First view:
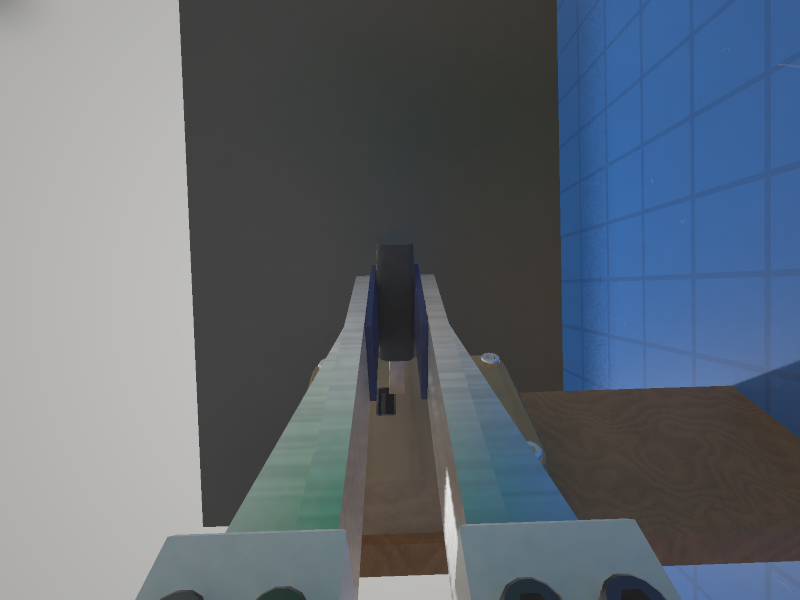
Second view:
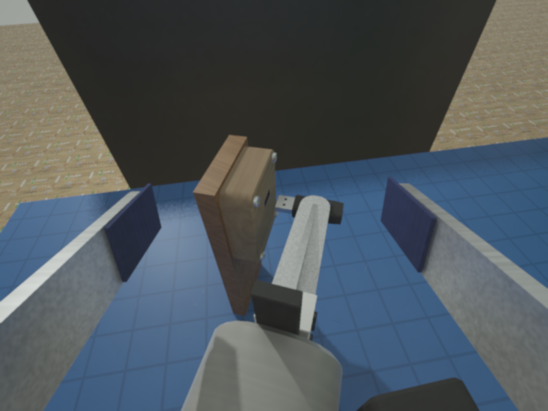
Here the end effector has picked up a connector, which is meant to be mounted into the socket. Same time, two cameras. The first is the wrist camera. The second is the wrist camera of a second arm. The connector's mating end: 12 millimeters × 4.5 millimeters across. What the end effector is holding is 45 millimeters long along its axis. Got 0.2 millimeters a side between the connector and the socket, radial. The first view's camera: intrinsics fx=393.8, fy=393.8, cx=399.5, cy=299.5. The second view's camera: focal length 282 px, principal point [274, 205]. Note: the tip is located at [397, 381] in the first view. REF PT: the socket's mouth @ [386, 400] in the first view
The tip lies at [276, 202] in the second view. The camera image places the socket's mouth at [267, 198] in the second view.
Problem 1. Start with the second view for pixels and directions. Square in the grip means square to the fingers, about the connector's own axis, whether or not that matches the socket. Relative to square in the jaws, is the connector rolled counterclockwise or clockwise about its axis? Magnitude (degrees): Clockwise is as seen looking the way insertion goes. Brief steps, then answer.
Across its tip, its midline runs from [274, 209] to [278, 197]
Square in the fingers, that would run from [274, 209] to [278, 197]
So it's rolled about 0°
=> 0°
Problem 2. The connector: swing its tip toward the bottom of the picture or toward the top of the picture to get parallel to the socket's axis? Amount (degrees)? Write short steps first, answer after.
Tip at [276, 202]
30 mm back along its center line: [319, 210]
If it were straight, that would be at [320, 209]
The difference has a component of 0.4 px toward the bottom of the picture
At about 1.48 px/mm, that's 0.4 / 1.48 = 0.3 mm
Its back end leans asin(0.3 / 30) = 1° that way, so its tip points toward the top of the picture
=> 1° down
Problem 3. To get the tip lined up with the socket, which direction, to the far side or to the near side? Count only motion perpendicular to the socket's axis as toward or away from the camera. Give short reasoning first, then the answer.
The second view: tip at [276, 202], socket at [267, 198]
The first view: tip at [397, 381], socket at [386, 400]
Let g be the gap along the axis, d the offset away from the second view's camera, and s the offset downward in the second view
s ≈ 2.3 mm
In the second view it looks 7.2 mm out along the axis: 0.98 g + 0.22 d = 7.2
In the first view it looks 3.6 mm across the axis (right is positive): 0.75 d + 0.66 s = 3.6
Solving: g = 6.7 mm, d = 2.8 mm
=> near side
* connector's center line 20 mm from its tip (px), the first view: [396, 323]
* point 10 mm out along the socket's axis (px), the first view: [384, 373]
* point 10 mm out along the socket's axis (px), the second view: [281, 200]
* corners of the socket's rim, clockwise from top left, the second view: [269, 189], [269, 194], [265, 206], [264, 201]
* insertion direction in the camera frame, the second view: [-0.97, -0.15, 0.19]
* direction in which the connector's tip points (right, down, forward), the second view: [-0.97, -0.16, 0.18]
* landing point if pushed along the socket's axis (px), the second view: [267, 201]
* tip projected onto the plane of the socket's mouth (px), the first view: [397, 399]
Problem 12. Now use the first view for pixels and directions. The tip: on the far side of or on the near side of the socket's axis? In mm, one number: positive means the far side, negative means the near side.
+0.1
